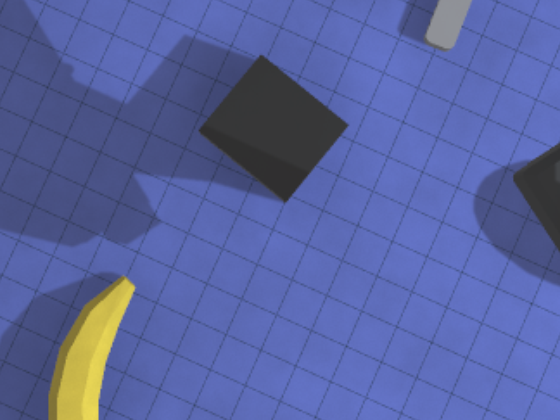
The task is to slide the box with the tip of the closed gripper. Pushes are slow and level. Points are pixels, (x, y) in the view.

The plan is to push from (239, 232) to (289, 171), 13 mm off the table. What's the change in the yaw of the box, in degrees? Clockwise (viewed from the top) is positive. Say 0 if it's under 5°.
-22
